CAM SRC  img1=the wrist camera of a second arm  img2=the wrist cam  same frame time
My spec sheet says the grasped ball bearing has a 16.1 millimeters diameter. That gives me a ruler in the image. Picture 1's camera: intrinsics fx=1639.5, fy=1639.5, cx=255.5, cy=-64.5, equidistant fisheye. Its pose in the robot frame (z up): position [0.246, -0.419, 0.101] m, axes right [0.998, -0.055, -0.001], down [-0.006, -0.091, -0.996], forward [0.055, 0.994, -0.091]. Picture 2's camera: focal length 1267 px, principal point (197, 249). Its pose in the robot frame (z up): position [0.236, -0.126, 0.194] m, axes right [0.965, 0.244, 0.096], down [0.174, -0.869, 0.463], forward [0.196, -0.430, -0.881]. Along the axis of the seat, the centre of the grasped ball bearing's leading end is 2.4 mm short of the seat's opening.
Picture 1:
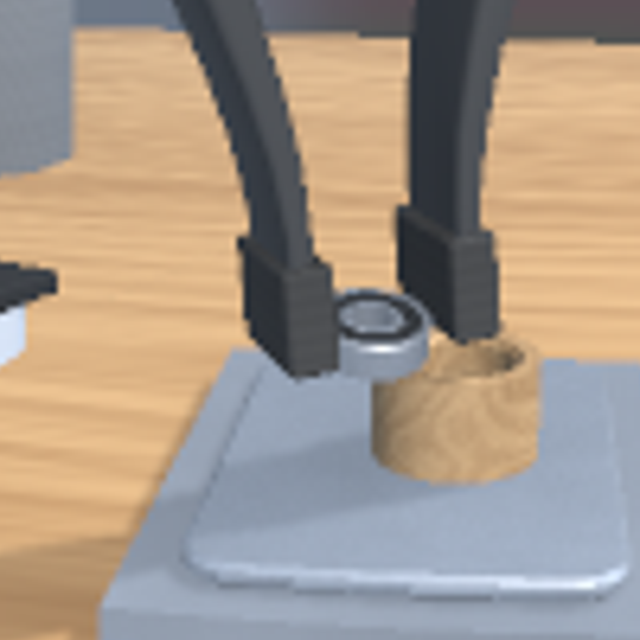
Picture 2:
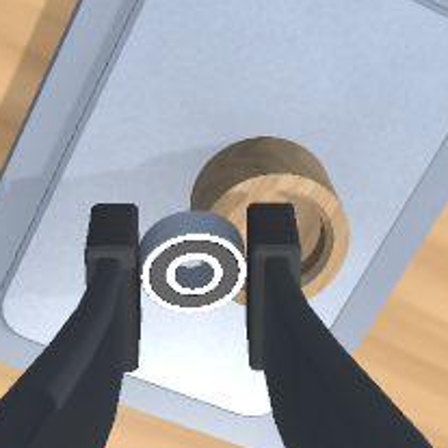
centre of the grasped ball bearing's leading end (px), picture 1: (369, 348)
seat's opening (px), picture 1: (457, 355)
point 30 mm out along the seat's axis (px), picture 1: (463, 144)
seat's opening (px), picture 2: (274, 243)
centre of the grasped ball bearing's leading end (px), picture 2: (191, 251)
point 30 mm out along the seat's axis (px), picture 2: (307, 346)
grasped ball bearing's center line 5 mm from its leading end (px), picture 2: (194, 273)
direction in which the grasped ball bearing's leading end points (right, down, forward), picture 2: [-0.09, -0.65, 0.76]
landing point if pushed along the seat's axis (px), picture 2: (189, 244)
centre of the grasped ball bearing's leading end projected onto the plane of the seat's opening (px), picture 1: (368, 365)
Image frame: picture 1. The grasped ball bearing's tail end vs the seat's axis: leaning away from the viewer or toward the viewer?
toward
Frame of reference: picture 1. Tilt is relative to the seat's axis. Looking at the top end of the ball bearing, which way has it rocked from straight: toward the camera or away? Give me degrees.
Toward the camera, 12°
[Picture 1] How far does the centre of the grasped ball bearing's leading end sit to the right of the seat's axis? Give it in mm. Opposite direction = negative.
-12.2
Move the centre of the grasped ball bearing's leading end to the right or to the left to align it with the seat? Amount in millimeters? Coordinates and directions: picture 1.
12.2 mm right
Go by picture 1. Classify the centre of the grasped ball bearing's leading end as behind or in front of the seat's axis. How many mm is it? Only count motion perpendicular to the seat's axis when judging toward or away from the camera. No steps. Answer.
4.7 mm in front
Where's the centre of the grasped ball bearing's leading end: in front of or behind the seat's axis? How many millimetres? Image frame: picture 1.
4.7 mm in front
